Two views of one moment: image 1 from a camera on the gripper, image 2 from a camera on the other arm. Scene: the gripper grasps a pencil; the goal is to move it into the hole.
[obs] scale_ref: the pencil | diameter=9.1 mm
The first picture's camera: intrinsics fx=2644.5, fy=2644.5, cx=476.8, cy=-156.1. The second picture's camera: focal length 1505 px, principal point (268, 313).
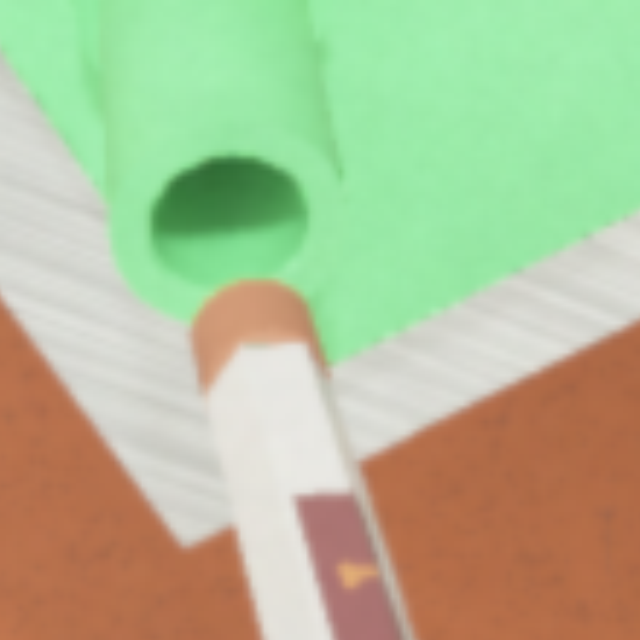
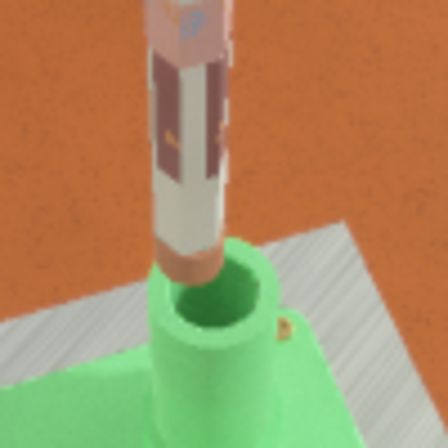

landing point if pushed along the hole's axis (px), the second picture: (190, 292)
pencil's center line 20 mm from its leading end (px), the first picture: (297, 491)

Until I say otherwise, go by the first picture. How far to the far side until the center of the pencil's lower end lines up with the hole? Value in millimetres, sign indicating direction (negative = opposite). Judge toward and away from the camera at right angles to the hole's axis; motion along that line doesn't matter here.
-3

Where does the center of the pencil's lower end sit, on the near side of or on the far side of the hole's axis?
far side
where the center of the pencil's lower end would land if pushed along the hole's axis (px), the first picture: (241, 260)
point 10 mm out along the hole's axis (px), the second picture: (213, 249)
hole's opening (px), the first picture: (230, 226)

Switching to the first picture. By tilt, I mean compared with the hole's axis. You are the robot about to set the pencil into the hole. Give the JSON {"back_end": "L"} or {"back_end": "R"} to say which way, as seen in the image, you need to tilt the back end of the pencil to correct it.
{"back_end": "L"}

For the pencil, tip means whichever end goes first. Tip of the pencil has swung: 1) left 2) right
1
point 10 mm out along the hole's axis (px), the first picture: (239, 302)
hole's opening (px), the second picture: (213, 290)
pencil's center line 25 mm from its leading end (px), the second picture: (189, 155)
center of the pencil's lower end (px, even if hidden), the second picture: (189, 258)
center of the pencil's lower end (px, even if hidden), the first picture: (249, 323)
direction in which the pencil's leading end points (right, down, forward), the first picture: [-0.23, -0.39, 0.89]
